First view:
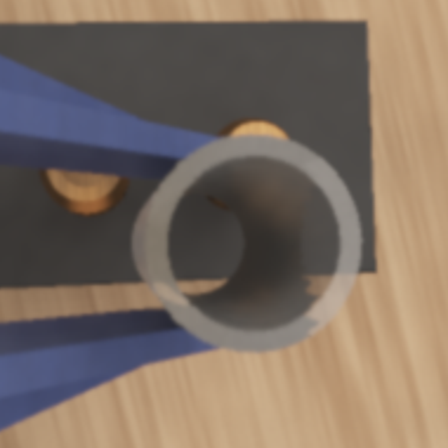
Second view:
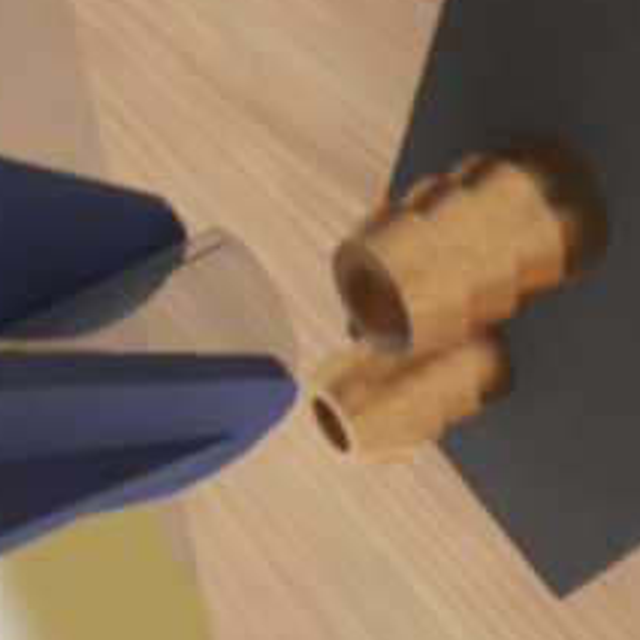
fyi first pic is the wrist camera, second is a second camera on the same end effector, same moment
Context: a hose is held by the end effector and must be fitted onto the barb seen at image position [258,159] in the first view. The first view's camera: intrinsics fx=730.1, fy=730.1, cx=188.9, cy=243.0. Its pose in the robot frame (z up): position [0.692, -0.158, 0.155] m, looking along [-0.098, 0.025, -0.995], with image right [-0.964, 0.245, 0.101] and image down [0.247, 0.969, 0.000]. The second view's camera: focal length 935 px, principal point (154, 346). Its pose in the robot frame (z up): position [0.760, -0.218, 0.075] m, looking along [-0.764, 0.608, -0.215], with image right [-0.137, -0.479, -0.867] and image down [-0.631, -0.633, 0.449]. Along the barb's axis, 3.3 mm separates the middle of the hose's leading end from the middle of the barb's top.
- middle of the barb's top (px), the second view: (330, 424)
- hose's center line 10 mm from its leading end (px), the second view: (176, 344)
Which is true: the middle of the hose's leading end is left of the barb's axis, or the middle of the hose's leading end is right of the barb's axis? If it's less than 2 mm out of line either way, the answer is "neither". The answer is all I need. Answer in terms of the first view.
left
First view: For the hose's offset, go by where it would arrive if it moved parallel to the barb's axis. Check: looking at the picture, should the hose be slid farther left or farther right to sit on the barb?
Farther right
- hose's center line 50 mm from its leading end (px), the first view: (254, 243)
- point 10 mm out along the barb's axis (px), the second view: (260, 464)
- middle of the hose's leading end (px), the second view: (251, 304)
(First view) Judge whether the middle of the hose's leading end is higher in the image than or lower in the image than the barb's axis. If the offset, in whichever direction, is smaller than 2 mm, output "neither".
lower
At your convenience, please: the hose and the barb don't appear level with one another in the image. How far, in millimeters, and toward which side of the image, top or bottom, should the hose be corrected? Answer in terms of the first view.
Toward the top, 13.9 mm
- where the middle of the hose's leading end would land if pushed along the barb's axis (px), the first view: (192, 243)
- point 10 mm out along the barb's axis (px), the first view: (271, 151)
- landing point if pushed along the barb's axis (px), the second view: (275, 292)
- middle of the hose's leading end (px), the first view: (194, 243)
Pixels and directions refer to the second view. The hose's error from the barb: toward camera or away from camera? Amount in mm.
Toward camera, 5.8 mm.
